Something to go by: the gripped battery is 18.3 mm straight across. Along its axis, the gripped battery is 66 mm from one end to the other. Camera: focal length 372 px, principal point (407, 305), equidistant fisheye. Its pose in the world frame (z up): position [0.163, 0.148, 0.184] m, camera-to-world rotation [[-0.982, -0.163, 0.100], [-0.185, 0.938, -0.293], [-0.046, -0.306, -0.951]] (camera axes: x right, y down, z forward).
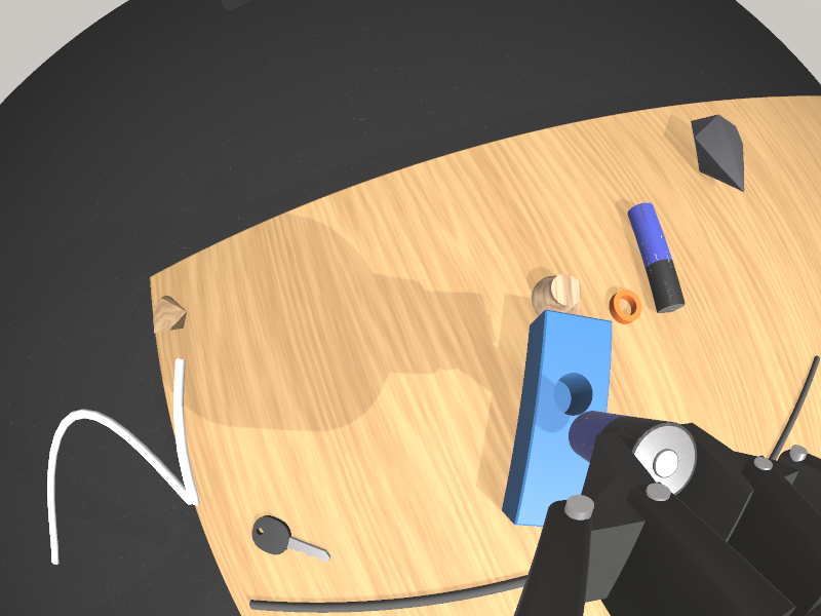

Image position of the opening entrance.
(573, 394)
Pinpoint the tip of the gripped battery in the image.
(590, 434)
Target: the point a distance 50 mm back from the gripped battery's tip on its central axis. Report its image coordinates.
(639, 453)
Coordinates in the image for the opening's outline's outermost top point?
(572, 372)
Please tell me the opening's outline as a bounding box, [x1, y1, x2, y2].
[553, 372, 592, 415]
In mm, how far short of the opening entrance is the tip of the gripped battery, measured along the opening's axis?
19 mm
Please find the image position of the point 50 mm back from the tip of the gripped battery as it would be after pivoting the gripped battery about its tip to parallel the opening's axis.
(666, 435)
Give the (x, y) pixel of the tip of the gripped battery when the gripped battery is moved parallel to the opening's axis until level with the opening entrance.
(572, 433)
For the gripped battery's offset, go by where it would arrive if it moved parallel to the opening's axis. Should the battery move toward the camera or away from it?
away
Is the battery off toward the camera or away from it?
toward
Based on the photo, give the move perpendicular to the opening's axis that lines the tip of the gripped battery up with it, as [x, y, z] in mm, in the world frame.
[1.7, -17.2, 0.0]
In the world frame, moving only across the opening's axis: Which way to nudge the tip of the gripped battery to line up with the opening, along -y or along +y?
-y
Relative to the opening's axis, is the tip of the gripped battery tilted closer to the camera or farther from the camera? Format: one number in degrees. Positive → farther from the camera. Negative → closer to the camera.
10
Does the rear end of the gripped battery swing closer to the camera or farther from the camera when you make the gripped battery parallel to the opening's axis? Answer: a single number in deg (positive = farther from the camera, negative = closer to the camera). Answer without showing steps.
10
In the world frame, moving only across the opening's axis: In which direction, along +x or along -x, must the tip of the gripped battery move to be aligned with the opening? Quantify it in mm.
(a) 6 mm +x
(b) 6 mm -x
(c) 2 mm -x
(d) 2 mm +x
d
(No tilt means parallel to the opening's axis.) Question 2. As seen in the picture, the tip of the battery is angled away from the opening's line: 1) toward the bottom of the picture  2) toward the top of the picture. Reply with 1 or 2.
2
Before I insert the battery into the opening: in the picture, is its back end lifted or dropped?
Dropped
